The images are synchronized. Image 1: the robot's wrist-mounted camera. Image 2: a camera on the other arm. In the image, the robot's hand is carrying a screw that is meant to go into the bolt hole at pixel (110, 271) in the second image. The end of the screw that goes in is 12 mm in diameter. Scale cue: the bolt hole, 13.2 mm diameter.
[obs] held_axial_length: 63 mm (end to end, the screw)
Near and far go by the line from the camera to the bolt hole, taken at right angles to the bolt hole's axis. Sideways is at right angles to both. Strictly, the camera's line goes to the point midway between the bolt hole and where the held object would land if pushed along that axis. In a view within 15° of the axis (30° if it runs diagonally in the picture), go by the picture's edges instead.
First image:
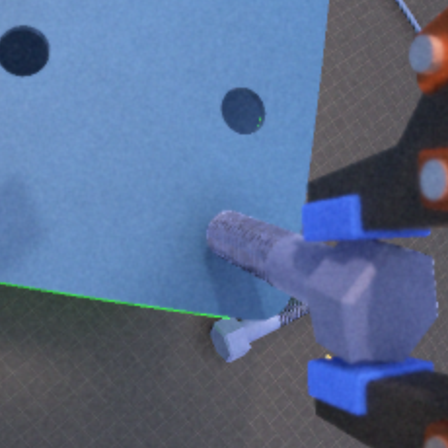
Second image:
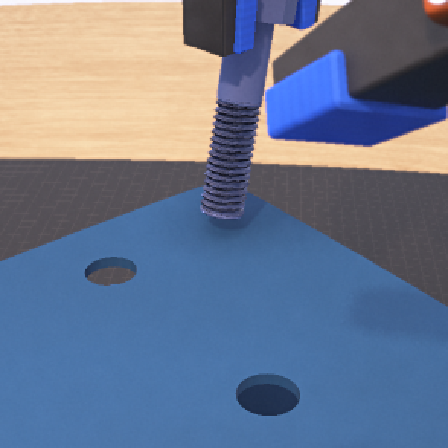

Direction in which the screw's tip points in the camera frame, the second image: [-0.13, 0.88, 0.45]
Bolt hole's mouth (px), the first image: [243, 110]
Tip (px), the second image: [221, 212]
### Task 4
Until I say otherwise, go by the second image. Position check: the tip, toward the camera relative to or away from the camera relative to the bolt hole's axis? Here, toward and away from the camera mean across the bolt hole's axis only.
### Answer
Away
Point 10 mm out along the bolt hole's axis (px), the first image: [261, 101]
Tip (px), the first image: [227, 233]
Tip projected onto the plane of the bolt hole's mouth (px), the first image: [218, 234]
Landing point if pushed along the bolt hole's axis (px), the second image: [221, 230]
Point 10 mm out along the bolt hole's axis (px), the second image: [107, 236]
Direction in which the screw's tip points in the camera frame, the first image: [-0.43, -0.22, 0.88]
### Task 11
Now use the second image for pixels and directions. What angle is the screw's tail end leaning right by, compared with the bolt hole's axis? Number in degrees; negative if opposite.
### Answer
9
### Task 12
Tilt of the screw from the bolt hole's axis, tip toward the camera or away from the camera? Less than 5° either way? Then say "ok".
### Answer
Toward
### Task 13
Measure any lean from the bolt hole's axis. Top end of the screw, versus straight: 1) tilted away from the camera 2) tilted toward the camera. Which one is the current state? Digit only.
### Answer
1
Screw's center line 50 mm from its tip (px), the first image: [350, 289]
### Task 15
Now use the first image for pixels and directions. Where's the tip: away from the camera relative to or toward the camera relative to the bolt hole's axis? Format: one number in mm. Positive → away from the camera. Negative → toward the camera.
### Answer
-18.5
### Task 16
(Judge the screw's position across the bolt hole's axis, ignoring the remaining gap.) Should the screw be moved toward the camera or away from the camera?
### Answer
away from the camera
